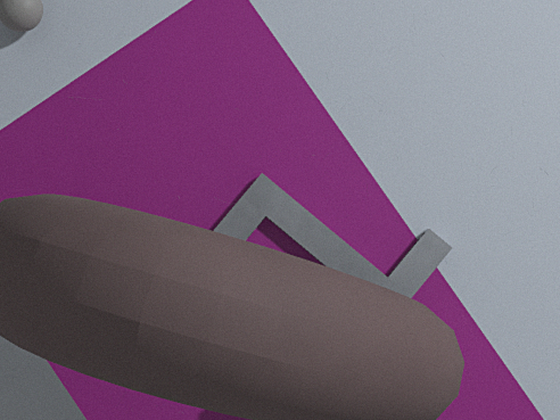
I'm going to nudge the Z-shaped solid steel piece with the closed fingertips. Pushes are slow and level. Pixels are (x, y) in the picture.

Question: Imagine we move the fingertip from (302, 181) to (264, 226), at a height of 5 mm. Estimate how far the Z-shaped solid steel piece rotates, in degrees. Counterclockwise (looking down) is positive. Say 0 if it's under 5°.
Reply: 20
